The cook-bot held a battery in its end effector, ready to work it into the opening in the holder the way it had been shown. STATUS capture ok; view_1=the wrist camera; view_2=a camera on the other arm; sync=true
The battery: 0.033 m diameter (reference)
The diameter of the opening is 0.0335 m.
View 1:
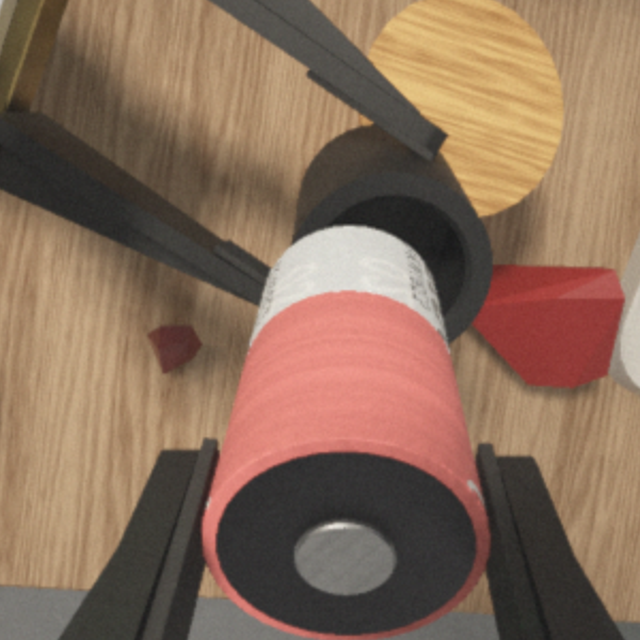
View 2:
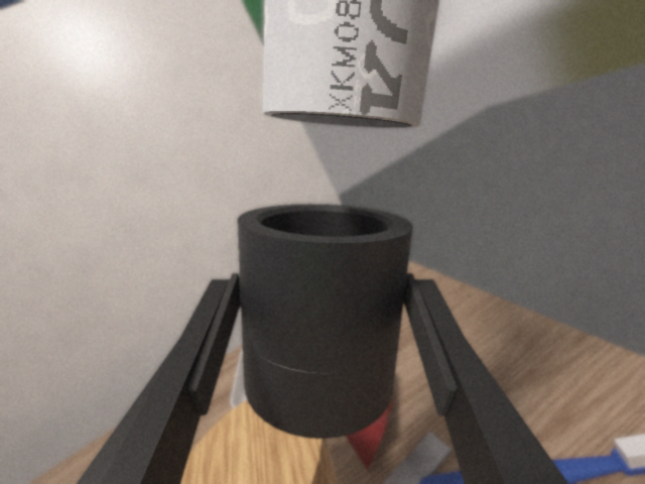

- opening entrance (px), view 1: [390, 275]
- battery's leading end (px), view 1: [349, 309]
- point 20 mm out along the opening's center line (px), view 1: [398, 315]
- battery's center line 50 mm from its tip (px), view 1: [346, 488]
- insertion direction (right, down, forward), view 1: [-0.01, -0.53, 0.85]
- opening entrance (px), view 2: [325, 218]
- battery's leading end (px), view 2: [340, 122]
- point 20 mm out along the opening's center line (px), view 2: [328, 138]
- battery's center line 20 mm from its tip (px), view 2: [350, 13]
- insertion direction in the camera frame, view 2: [-0.04, 0.96, 0.29]
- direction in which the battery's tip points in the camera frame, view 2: [-0.07, 0.95, 0.30]
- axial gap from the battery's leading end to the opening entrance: 0.0233 m
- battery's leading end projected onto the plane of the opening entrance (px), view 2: [335, 227]
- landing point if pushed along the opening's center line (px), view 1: [347, 263]

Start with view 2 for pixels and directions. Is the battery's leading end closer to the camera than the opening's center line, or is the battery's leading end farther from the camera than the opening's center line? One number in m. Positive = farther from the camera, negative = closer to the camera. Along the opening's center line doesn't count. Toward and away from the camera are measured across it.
-0.0097

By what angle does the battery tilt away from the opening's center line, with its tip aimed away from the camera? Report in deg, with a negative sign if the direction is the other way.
0.7

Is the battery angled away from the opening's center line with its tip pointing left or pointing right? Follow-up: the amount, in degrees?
left, 2.1°

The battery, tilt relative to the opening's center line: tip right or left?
left

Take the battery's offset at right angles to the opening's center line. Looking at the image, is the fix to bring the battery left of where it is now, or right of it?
The fix is to bring it left.
